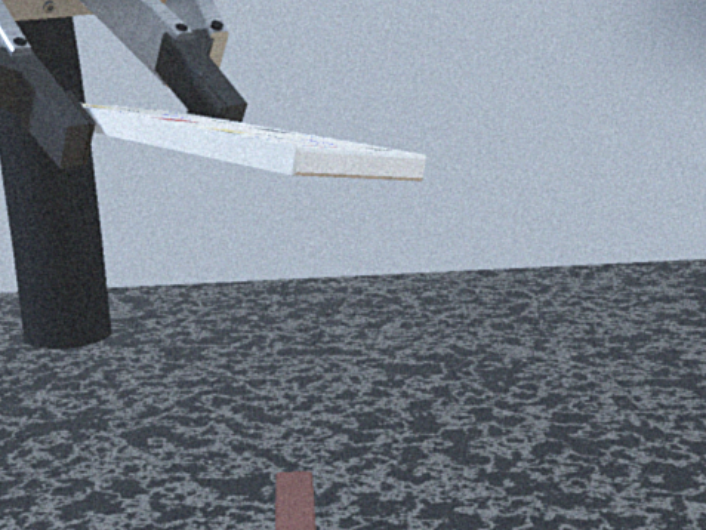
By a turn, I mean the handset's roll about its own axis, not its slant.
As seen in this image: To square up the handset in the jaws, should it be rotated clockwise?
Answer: No
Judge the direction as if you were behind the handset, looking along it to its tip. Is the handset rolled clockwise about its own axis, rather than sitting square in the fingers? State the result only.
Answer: No
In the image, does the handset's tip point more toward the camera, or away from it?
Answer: Toward
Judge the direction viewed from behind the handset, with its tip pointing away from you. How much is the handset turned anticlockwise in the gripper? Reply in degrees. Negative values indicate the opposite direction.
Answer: 10.1
